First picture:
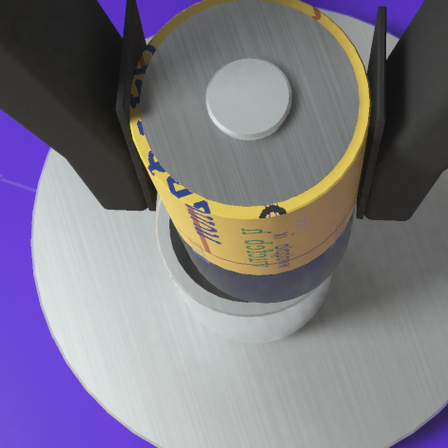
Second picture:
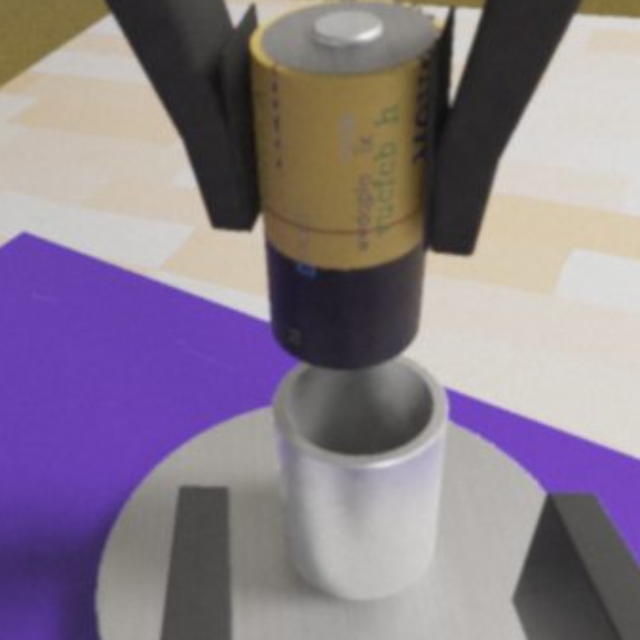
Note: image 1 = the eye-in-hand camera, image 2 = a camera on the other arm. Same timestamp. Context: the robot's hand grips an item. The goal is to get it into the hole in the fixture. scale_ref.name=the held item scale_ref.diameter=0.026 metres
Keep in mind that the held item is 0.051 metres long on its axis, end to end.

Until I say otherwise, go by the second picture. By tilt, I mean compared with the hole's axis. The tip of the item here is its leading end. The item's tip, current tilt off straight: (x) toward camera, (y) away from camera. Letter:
y

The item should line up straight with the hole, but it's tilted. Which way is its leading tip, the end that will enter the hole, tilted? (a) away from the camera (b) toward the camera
a

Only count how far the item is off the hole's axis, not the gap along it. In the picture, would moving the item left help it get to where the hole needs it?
No

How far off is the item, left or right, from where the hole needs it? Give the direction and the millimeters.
2.4 mm left

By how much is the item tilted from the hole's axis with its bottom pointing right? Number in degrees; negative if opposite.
-1

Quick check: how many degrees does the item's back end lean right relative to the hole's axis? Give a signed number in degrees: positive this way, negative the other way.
1

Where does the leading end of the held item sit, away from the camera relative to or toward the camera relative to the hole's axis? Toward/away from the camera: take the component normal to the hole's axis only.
away

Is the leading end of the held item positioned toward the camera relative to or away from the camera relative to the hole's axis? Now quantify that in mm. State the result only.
away, 3.8 mm

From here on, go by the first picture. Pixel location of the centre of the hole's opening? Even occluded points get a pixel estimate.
(249, 223)

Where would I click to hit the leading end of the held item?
(266, 220)

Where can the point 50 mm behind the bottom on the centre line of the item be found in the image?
(249, 100)

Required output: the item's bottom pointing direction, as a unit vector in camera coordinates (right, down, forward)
[0.01, 0.22, 0.97]

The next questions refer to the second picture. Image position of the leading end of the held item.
(344, 320)

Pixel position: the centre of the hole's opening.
(358, 401)

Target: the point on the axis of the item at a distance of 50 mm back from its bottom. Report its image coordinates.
(347, 33)

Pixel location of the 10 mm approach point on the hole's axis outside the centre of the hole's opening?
(358, 360)

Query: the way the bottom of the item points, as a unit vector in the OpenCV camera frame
[0.10, 0.70, 0.70]

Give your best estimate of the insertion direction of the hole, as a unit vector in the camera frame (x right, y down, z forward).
[0.11, 0.73, 0.68]

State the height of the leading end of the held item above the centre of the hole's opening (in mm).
16.0 mm

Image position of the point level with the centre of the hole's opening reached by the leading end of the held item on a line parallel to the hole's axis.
(345, 388)

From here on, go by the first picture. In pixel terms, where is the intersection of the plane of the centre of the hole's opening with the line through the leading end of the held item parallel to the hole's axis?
(267, 241)
